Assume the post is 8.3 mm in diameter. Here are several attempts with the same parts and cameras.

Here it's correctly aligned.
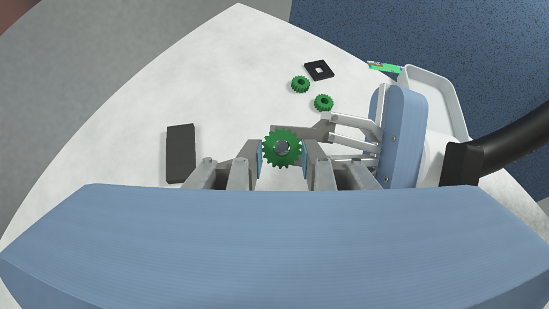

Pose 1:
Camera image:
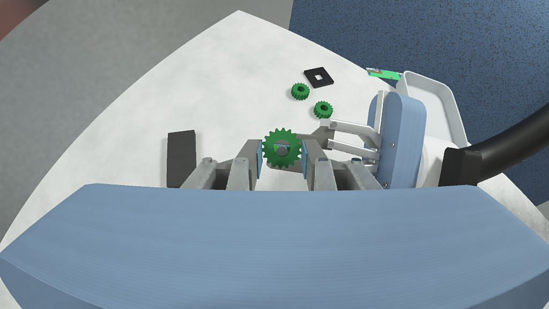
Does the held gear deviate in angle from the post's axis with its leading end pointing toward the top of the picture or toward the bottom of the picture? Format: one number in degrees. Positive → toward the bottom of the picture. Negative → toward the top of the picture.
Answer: 0
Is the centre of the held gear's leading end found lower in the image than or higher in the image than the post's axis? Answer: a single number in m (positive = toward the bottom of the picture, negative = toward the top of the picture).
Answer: -0.0042
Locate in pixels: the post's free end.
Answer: (281, 152)
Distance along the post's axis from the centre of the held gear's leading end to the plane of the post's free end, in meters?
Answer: Unclear from nearly end-on: probably 0.0030 to 0.0210 m. A side view would settle it.

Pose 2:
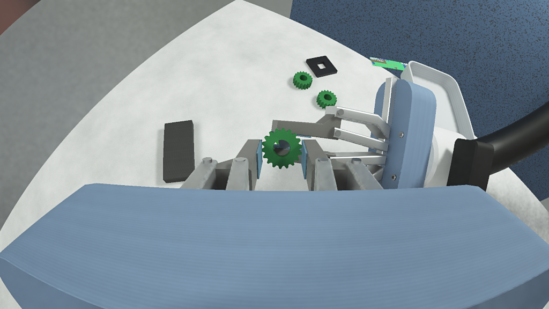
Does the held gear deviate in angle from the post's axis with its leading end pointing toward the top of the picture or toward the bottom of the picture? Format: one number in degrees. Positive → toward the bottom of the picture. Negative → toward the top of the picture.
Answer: 0
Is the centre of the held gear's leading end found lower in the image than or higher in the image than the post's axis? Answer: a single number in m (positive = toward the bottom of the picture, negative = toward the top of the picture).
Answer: 0.0035
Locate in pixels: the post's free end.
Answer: (285, 141)
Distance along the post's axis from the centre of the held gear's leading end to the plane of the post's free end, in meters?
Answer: Unclear from nearly end-on: probably 0.0000 to 0.0080 m. A side view would settle it.
